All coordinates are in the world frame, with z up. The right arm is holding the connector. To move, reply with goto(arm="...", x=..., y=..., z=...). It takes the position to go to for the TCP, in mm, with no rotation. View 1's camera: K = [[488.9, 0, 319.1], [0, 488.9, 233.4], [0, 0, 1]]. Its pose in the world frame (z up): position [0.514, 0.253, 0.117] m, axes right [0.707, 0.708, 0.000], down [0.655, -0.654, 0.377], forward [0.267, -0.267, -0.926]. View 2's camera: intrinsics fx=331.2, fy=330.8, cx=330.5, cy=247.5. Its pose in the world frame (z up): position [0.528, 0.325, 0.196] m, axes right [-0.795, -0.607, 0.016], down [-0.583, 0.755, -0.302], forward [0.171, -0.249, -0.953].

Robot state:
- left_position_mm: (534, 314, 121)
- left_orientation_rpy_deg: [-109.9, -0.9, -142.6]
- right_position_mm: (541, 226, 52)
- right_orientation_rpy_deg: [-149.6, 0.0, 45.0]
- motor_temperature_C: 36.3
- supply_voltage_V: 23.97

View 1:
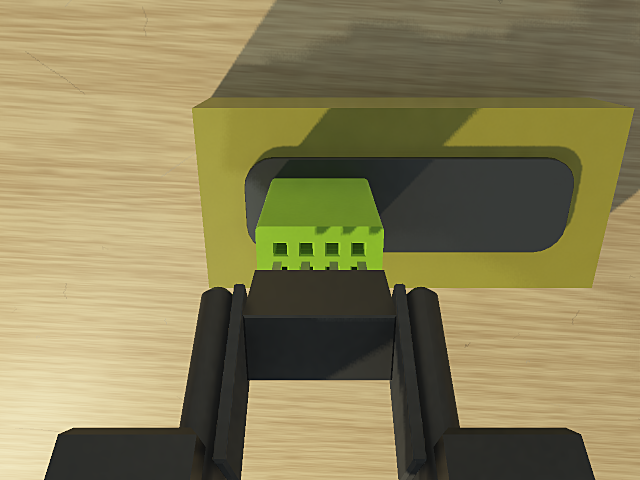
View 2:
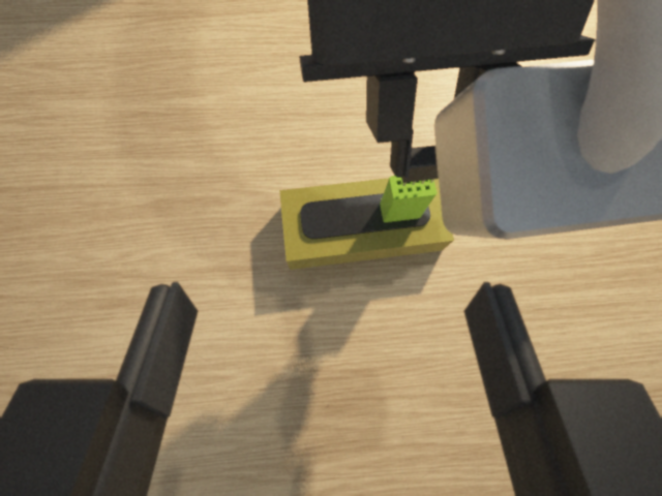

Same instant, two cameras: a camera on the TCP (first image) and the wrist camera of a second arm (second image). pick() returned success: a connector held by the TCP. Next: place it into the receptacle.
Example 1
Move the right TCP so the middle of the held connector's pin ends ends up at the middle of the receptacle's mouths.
goto(arm="right", x=541, y=226, z=45)
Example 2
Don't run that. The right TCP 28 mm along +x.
goto(arm="right", x=569, y=226, z=52)
